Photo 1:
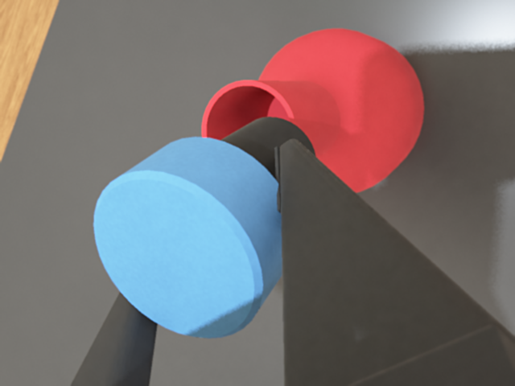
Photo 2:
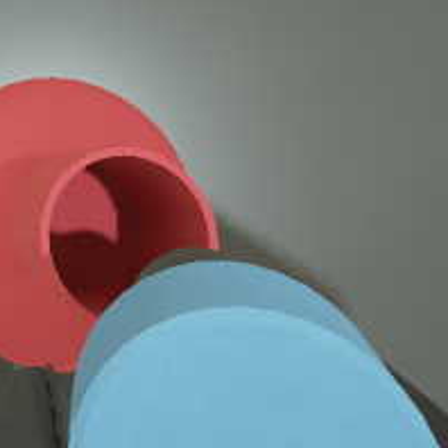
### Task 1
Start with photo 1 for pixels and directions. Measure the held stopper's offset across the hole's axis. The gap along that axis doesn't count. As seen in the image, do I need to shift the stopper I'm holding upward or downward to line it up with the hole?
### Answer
upward

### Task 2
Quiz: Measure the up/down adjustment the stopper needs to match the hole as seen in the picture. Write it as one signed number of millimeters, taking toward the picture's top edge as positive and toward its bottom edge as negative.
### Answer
+7.6 mm

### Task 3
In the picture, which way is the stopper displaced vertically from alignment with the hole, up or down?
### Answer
Down

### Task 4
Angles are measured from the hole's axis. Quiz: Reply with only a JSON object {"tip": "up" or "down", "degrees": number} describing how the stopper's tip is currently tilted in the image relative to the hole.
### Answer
{"tip": "up", "degrees": 14}

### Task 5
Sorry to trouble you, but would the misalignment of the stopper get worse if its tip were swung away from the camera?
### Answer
No

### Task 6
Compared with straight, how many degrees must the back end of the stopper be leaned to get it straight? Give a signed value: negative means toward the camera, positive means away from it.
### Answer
-7°

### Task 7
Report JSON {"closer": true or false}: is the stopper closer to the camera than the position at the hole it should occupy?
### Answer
{"closer": true}

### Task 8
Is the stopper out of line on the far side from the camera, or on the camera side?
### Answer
On the camera side, 9.7 mm.
